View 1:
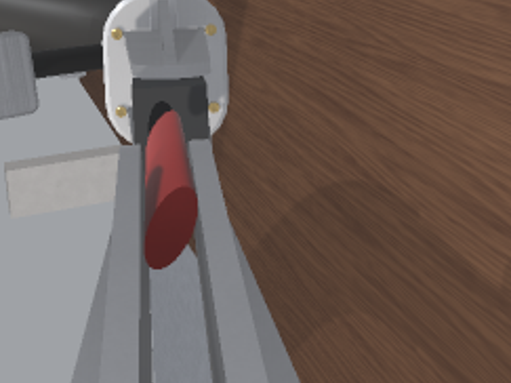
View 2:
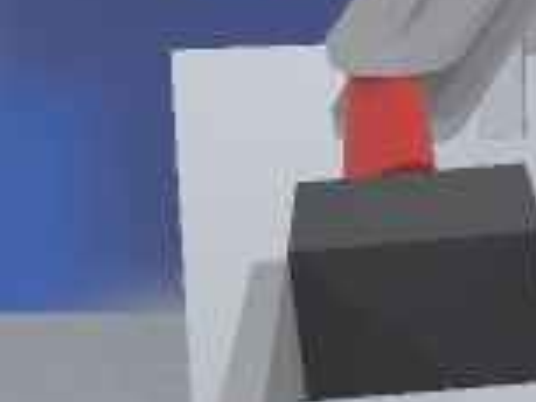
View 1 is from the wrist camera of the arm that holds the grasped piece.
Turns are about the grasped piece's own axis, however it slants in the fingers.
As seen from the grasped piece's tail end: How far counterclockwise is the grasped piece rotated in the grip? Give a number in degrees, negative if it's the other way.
-28

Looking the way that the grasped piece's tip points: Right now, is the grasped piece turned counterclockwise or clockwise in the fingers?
clockwise

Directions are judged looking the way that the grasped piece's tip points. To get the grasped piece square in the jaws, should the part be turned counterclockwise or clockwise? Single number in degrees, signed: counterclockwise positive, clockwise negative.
28

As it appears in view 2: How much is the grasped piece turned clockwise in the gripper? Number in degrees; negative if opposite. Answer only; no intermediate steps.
-28
